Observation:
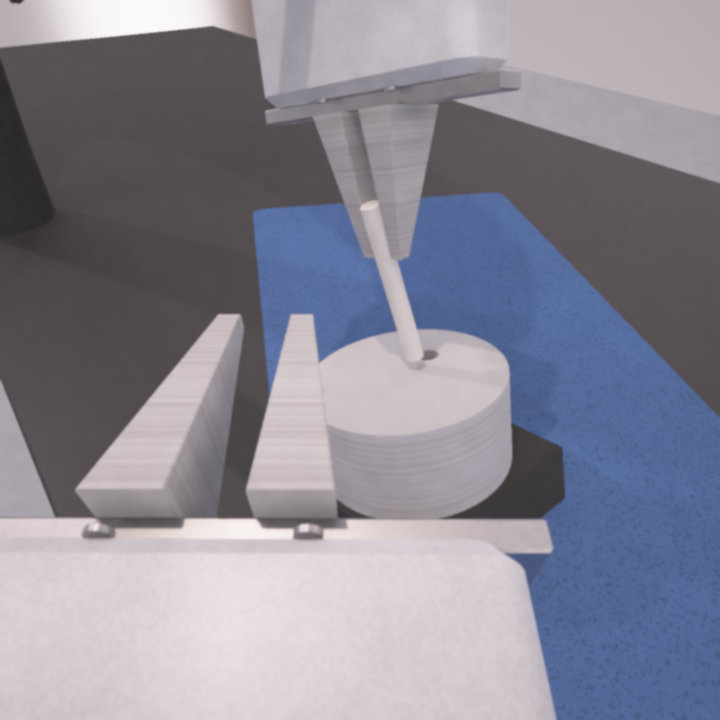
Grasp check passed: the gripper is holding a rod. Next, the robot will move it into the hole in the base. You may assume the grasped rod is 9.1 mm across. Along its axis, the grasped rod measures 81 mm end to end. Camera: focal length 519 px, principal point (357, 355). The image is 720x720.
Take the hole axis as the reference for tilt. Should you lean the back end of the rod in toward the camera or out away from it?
away
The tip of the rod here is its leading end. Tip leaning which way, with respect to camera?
Away from the camera.
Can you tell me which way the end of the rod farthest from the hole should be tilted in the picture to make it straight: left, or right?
Right
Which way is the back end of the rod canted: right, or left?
It's canted left.
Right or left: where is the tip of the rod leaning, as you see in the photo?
right
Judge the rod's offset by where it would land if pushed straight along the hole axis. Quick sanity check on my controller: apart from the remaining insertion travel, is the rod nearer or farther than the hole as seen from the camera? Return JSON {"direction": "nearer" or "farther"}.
{"direction": "nearer"}
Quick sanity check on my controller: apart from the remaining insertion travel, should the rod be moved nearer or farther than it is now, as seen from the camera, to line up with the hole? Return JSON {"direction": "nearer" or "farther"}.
{"direction": "farther"}
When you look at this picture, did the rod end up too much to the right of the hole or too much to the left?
left
